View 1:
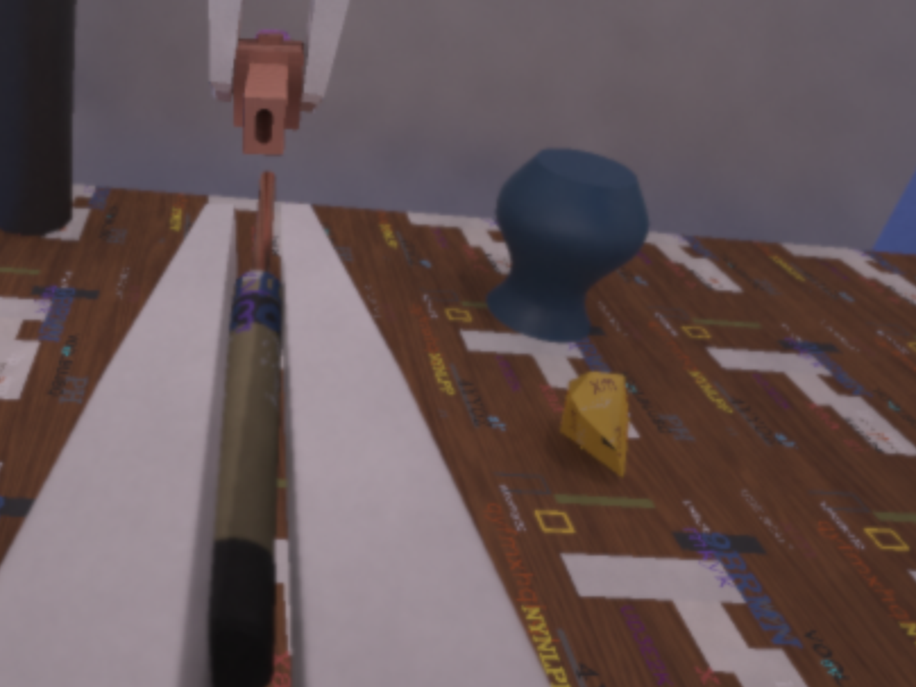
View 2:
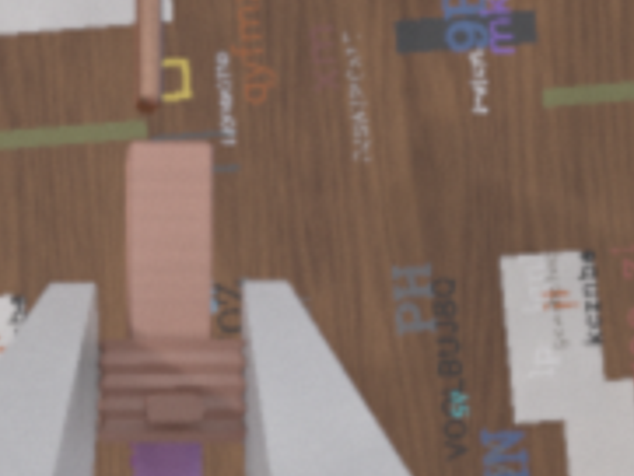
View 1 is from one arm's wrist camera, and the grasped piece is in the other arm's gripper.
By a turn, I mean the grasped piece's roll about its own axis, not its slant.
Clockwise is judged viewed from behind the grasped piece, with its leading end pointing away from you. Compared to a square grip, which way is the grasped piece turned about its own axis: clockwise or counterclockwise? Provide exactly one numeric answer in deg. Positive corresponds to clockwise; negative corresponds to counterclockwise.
+5
